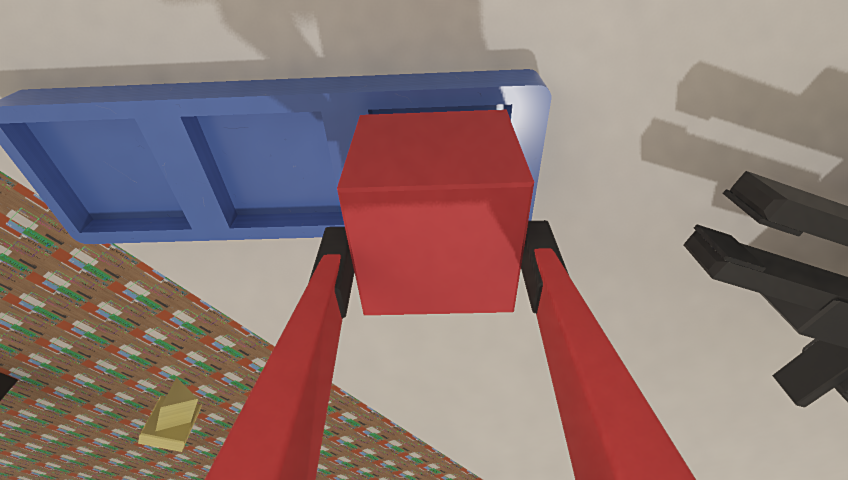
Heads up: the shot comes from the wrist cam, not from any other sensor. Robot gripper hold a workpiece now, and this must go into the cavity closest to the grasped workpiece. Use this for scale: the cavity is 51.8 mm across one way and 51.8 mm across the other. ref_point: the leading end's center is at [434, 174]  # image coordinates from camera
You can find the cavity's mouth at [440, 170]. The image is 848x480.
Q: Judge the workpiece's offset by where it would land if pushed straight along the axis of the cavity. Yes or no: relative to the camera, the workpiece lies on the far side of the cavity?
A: No
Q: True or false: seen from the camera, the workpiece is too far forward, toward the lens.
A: True
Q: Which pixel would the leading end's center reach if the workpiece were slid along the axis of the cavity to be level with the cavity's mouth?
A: [434, 165]
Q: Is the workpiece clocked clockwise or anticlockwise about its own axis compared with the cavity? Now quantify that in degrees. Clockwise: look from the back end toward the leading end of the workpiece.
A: 0°
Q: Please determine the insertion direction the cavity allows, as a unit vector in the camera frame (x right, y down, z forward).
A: [0.00, -0.64, 0.77]
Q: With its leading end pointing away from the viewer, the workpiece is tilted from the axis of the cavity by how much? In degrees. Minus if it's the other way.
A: 0
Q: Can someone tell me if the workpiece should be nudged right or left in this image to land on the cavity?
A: It should be nudged right.
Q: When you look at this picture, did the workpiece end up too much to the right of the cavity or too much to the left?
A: left
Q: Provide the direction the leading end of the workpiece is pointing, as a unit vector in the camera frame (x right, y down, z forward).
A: [0.01, -0.64, 0.77]
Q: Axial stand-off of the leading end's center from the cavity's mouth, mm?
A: 7.1 mm
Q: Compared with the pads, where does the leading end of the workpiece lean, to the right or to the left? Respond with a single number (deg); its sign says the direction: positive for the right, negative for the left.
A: 0
